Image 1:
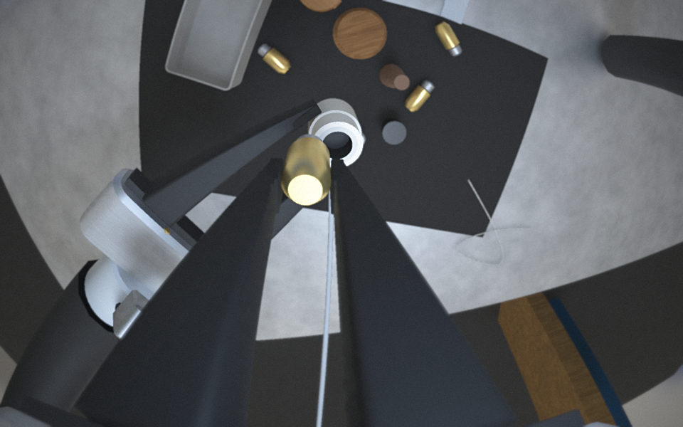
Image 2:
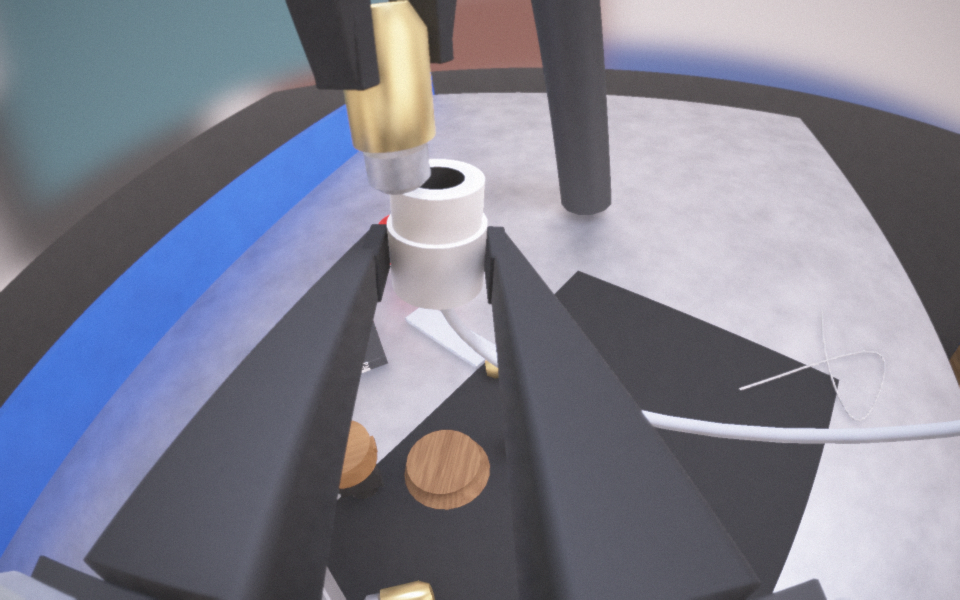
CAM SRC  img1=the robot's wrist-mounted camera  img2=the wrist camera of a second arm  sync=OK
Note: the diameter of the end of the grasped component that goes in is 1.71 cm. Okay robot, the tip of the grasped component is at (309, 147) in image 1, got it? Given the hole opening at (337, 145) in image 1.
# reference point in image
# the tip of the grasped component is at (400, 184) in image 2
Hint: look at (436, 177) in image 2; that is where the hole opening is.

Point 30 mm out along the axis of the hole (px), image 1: (342, 172)
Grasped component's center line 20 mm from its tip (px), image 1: (307, 162)
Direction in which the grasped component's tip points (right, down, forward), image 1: [-0.05, -0.54, 0.84]
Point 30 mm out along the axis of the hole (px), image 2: (437, 80)
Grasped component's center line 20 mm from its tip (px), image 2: (391, 115)
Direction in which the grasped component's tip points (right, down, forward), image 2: [0.04, 0.76, 0.64]
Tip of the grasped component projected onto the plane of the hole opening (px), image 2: (401, 196)
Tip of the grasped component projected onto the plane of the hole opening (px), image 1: (309, 144)
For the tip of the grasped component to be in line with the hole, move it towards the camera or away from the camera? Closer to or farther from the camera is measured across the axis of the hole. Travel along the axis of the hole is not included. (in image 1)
Away
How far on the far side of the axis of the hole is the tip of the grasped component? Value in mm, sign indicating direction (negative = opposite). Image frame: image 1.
-2.7
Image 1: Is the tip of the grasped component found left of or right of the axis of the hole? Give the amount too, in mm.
15.4 mm left
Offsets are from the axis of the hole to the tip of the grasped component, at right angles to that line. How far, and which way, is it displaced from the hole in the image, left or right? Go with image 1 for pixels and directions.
15.4 mm left
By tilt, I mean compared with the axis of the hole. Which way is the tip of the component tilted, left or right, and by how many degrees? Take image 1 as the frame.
Right, 2 degrees
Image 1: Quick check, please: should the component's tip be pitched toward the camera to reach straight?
Yes
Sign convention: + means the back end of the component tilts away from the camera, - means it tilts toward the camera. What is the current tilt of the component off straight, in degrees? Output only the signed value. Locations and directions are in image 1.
-4
